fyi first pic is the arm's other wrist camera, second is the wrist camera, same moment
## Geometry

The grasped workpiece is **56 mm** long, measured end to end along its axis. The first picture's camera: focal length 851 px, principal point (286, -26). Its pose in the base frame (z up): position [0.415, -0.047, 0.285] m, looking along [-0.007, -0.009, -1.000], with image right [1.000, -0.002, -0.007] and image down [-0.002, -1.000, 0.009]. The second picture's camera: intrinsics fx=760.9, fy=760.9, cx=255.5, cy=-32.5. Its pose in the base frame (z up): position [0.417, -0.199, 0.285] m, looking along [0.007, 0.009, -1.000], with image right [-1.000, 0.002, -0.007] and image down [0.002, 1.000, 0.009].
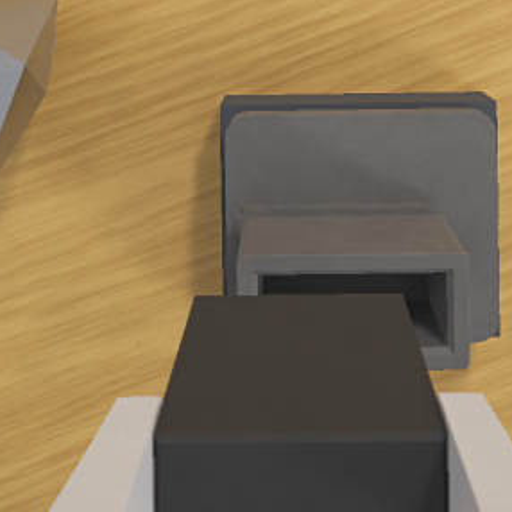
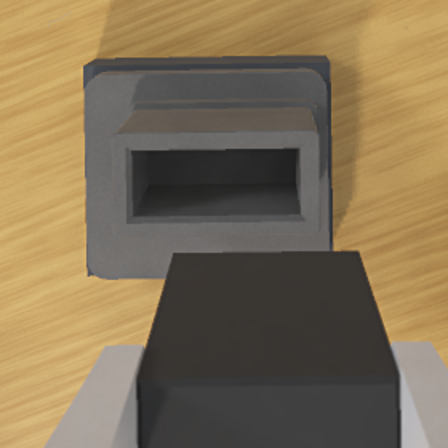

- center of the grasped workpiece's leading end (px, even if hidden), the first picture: (298, 326)
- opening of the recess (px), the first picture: (353, 313)
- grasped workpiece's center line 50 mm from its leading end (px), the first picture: (300, 463)
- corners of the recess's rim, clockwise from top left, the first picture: (257, 276), (447, 274), (448, 349), (258, 351)
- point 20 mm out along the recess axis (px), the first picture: (359, 348)
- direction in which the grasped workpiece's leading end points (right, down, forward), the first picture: [0.01, -0.01, 1.00]
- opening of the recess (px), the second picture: (215, 184)
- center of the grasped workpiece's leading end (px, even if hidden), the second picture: (266, 280)
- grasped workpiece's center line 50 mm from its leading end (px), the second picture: (268, 404)
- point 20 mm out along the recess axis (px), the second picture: (211, 206)
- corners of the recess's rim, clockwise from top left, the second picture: (130, 151), (300, 149), (301, 216), (131, 218)
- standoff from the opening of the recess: 36.9 mm
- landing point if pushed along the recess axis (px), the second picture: (265, 226)
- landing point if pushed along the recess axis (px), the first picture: (297, 265)
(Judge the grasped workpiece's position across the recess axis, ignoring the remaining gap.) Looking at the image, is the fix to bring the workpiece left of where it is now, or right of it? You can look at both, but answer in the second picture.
The fix is to bring it left.
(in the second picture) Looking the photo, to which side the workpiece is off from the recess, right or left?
Right
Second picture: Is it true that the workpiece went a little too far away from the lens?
Yes
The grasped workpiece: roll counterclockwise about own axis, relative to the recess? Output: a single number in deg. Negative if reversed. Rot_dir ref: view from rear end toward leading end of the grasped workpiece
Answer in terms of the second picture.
0
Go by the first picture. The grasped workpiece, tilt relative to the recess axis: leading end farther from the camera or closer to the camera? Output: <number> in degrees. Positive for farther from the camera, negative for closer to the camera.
0
